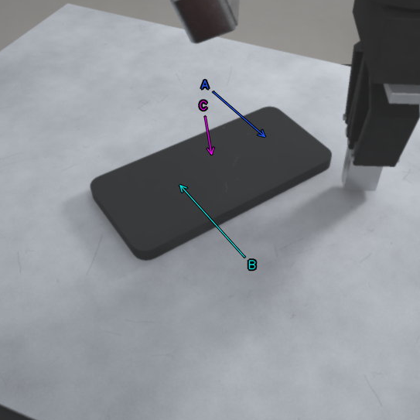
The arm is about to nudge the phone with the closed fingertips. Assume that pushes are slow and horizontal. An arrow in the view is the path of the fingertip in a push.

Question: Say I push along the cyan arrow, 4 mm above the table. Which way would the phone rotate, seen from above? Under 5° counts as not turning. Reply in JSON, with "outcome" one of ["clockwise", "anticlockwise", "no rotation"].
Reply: {"outcome": "clockwise"}
